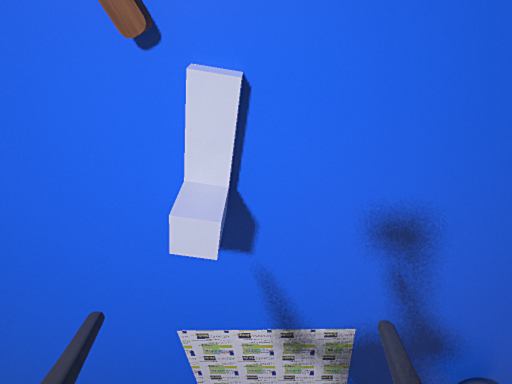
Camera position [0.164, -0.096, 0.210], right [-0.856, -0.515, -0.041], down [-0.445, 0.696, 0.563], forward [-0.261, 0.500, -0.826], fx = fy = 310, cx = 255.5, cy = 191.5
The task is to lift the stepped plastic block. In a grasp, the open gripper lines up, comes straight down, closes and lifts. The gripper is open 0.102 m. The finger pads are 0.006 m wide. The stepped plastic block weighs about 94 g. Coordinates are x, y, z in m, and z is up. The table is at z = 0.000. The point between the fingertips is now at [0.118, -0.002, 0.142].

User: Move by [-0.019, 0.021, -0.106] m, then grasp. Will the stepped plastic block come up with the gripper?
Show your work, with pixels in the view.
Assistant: Open fingertips: [189, 205] and [334, 208]
Their height above the table: 0.036 m
Way in: a finger hits the stepped plastic block at [179, 226].
Answer: No
